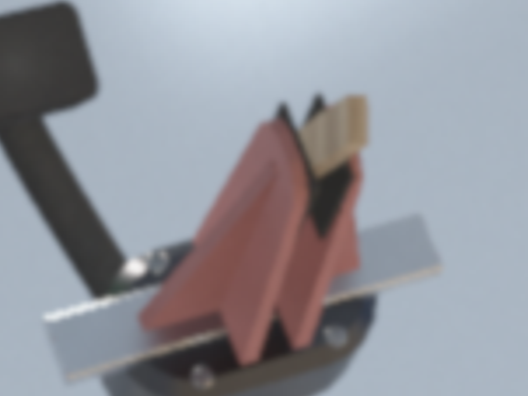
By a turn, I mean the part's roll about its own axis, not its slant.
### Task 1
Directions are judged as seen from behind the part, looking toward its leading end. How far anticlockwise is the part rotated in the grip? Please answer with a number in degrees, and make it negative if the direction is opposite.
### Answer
+18
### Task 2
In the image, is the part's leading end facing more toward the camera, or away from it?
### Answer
toward
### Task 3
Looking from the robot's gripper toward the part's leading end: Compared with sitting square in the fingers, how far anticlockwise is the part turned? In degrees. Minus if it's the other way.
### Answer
+18
